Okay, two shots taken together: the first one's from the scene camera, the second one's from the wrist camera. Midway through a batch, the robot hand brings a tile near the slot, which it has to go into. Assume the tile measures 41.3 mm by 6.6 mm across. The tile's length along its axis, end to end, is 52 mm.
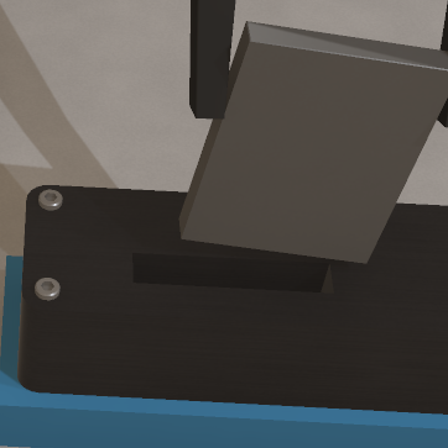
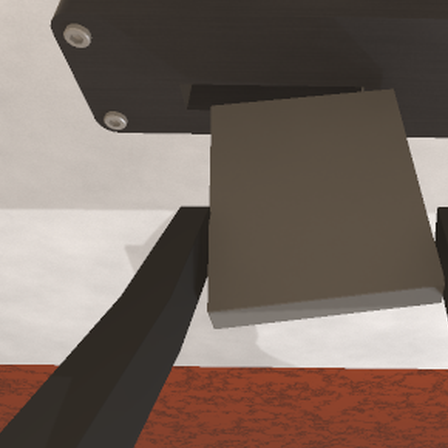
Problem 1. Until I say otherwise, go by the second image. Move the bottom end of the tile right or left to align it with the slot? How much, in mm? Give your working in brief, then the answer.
Leading end at [304, 107], slot at [272, 98]
Gap along the axis ≈ 6.4 mm
Pushed straight in, it lands at [305, 87]
Its miss has a component of 31.4 px right
Scale that way ≈ 4.2 px/mm
Offset = 31.4 / 4.2 = 7.5 mm
So: left, 7.5 mm
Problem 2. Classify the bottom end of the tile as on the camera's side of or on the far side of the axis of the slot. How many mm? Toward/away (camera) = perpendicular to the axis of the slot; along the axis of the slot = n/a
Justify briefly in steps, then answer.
The second image: leading end at [304, 107], slot at [272, 98]
The first image: leading end at [272, 241], slot at [232, 272]
Let g be the gap along the axis, d the offset away from the second image's camera, and s the offset to the right in the second image
s ≈ 7.5 mm
In the second image it looks 1.1 mm out along the axis: 0.72 g + 0.69 d - 0.02 s = 1.1
In the first image it looks 8.5 mm out along the axis: 0.68 g - 0.73 d + 0.08 s = 8.5
Solving: g = 6.4 mm, d = -4.9 mm
So: camera's side, 4.9 mm
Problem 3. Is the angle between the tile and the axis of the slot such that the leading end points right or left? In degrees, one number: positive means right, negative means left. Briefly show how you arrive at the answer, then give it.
Leading end at [304, 107]
50 mm back along its center line: [327, 298]
If it were straight, that would be at [291, 309]
The difference has a component of 33.6 px right
At about 5.54 px/mm, that's 33.6 / 5.54 = 6.1 mm
Its tail end leans asin(6.1 / 50) = 7° that way, so its leading end points left
So: -7
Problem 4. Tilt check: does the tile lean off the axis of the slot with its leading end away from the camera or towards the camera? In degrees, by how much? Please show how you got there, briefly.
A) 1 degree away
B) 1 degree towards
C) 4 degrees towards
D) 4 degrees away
If it were straight, the tile would be seen about 47° from end-on
It's seen about 43° from end-on
Its tail end leans 47 - 43 = 4° towards the camera, so its leading end points away from the camera
So: D
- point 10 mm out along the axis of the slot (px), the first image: [239, 241]
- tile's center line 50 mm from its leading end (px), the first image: [349, 53]
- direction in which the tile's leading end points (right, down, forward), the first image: [-0.16, 0.69, 0.71]
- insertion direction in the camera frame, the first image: [-0.03, 0.64, 0.76]
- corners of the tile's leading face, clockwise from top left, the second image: [211, 105], [393, 88], [391, 109], [216, 126]
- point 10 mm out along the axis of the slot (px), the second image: [269, 130]
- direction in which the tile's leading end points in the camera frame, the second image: [-0.12, -0.78, 0.62]
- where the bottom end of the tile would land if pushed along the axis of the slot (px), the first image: [267, 261]
